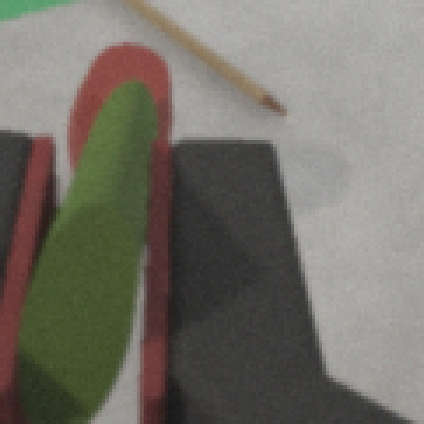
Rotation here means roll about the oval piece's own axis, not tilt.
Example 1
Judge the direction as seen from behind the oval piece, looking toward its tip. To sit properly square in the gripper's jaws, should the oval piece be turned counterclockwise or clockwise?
counterclockwise
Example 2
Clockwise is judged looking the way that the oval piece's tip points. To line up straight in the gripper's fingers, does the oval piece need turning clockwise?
no
